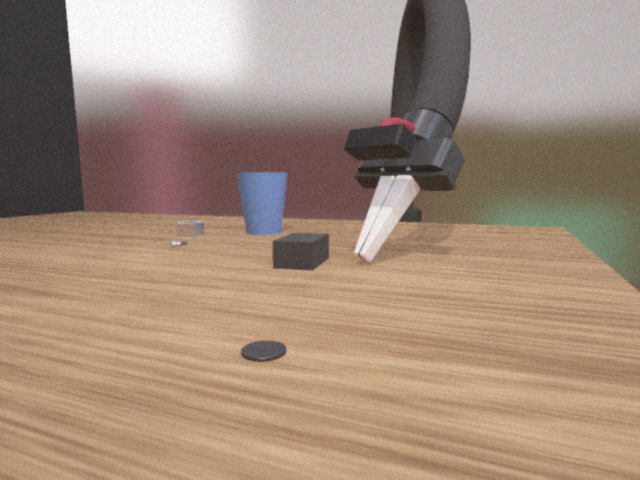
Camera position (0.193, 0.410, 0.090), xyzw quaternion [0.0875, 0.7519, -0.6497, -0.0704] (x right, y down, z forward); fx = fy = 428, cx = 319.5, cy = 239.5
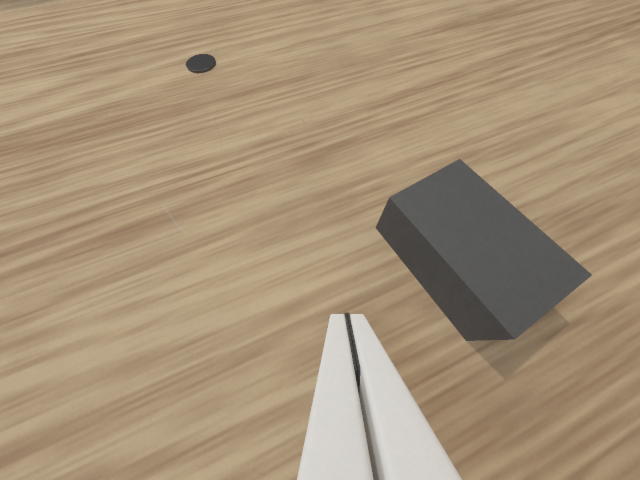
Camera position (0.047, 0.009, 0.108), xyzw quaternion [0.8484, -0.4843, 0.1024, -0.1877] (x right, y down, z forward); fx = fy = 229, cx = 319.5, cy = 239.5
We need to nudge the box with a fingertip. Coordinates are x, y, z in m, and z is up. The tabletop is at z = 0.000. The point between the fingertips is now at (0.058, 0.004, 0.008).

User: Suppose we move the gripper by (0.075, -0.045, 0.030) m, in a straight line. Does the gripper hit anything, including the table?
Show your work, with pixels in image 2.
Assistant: Path of the gripper's tip: (346, 327) to (559, 201)
Height above the table: 0.008 m to 0.038 m
After 0.037 m, a finger hits the box at (447, 266).
Answer: Yes

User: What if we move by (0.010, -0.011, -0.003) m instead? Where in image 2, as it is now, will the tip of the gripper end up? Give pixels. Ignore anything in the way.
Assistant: (378, 320)

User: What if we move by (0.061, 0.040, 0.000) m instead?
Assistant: (333, 184)

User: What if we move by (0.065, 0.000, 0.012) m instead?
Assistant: (414, 196)

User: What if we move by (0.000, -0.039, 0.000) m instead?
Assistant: (439, 384)
